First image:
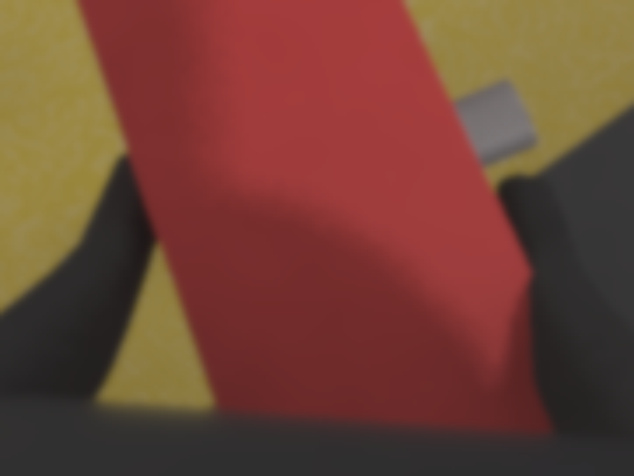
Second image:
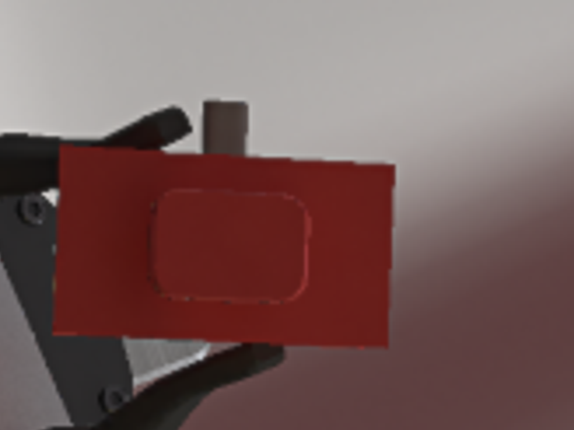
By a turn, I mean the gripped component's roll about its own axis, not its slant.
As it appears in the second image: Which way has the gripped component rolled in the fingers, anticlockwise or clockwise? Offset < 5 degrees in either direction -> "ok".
clockwise
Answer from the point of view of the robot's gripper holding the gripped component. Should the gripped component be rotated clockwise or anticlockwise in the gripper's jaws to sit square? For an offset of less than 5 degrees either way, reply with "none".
clockwise
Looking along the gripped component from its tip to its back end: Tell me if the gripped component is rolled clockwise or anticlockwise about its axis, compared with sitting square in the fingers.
clockwise
